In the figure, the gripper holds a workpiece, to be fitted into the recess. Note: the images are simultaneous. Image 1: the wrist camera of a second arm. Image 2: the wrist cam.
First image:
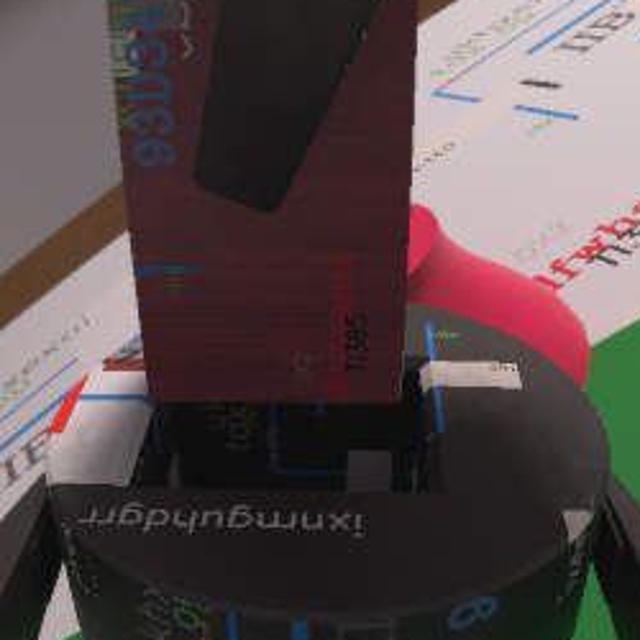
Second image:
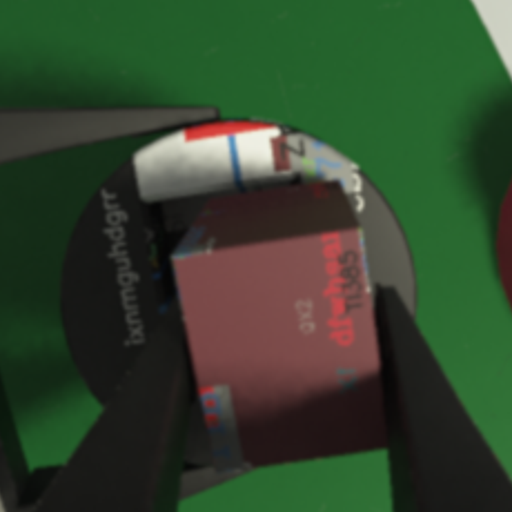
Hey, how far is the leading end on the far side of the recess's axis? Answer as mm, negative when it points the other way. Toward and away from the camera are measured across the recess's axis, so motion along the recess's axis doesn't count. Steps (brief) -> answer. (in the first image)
The first image: leading end at x=280, y=351, recess at x=285, y=414
The second image: leading end at x=287, y=268, recess at x=234, y=280
Let g be the gap along the axis, d the offset away from the first image's camera, and s the offset to the right in the first image
s ≈ -0.6 mm
In the first image it looks 10.9 mm out along the axis: 0.84 g + 0.54 d = 10.9
In the second image it looks 12.7 mm across the axis (right is positive): 0.95 d + 0.31 s = 12.7
Solving: g = 4.3 mm, d = 13.6 mm
Answer: 13.6

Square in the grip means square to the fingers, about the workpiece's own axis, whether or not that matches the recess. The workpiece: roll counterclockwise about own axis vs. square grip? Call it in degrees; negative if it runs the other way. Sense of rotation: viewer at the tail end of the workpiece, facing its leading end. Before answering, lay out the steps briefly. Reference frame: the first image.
Across its leading end, its midline runs from x=164, y=350 to x=397, y=352
Square in the fingers, that would run from x=169, y=340 to x=396, y=363
So it's rolled about 10° counterclockwise
Answer: 10

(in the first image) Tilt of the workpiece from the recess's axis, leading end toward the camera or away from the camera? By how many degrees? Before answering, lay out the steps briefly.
If it were straight, the workpiece would be seen about 61° from end-on
It's seen about 58° from end-on
Its tail end leans 61 - 58 = 3° toward the camera, so its leading end points away from the camera
Answer: away, 3 deg

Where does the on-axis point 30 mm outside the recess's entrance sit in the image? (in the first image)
x=280, y=242

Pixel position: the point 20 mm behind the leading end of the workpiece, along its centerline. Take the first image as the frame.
x=276, y=246

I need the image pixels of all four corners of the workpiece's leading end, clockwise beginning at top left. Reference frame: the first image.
x=178, y=306, x=394, y=307, x=401, y=405, x=149, y=403

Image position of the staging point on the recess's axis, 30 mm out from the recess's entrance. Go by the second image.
x=232, y=312

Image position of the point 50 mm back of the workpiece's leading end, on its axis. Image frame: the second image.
x=285, y=329

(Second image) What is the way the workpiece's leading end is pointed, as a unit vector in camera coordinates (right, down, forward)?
[-0.02, -0.26, 0.97]

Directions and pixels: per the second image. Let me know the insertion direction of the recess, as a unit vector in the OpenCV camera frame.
[-0.07, -0.25, 0.97]

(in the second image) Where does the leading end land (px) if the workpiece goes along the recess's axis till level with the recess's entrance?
x=286, y=265

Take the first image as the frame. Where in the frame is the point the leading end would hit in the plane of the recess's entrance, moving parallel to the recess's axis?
x=280, y=372
